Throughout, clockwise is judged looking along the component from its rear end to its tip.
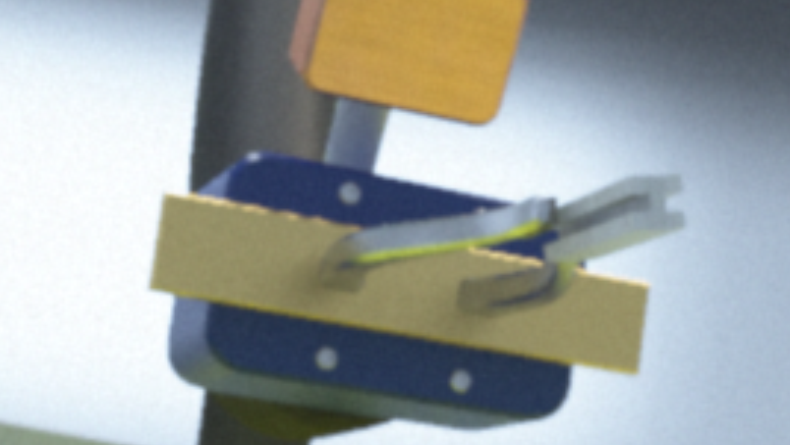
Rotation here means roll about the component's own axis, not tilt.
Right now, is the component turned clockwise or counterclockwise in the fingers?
Clockwise

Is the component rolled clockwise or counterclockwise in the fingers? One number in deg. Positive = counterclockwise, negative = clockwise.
-13
